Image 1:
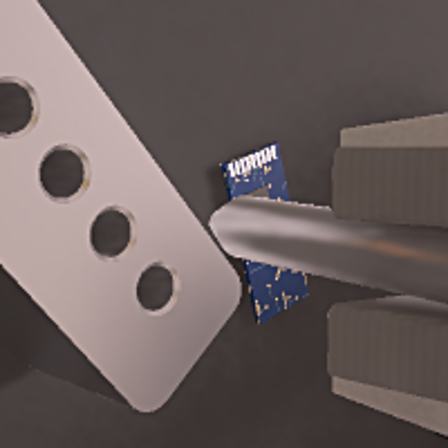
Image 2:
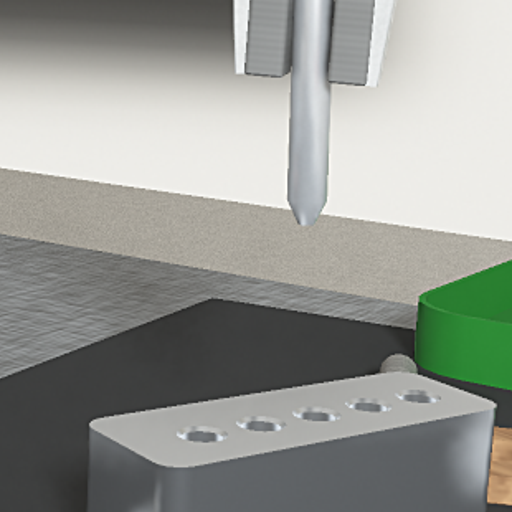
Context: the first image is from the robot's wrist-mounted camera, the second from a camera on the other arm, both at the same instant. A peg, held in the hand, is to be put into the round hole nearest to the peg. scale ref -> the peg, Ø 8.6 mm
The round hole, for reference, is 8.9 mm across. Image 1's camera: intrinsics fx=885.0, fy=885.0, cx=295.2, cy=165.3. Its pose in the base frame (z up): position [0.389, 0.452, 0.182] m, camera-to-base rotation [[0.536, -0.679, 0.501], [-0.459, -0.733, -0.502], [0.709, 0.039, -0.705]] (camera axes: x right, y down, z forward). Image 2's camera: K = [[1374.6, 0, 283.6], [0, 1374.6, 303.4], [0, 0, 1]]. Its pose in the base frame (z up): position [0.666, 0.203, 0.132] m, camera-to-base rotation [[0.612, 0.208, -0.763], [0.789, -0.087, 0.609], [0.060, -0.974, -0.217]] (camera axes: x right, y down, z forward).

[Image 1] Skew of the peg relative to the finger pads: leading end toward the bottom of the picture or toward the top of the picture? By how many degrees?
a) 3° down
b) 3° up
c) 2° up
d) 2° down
b

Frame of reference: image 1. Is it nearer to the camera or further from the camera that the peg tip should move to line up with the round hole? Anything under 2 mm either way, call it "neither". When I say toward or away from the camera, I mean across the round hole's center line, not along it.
neither

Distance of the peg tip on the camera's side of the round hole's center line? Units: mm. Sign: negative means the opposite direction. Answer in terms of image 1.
-0.8

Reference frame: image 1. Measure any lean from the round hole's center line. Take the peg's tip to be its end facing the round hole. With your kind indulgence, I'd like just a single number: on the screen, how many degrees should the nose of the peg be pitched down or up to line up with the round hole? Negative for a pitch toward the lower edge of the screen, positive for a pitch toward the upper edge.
-2°

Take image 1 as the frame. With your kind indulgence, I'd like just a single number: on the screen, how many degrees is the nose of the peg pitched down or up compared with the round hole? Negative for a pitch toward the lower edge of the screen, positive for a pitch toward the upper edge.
+2°

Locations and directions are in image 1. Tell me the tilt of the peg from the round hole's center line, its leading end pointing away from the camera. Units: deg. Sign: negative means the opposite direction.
+1

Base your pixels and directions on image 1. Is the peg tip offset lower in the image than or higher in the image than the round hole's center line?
Lower

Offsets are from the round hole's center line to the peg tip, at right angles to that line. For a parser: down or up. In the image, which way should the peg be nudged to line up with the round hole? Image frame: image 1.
up
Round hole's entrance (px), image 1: (65, 173)
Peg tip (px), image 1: (219, 222)
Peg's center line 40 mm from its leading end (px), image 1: (444, 263)
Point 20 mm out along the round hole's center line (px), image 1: (130, 179)
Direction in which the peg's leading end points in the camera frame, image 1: [-0.69, -0.07, 0.72]
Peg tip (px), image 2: (306, 224)
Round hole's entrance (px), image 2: (316, 413)
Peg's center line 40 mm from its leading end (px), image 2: (312, 33)
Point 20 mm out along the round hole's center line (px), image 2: (322, 325)
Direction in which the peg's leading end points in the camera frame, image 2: [-0.03, 0.98, 0.19]
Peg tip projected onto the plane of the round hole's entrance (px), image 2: (293, 412)
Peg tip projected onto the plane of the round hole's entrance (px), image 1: (65, 202)

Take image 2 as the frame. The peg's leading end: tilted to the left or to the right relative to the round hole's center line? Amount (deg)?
Right, 2°

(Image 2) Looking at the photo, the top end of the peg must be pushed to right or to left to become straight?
right
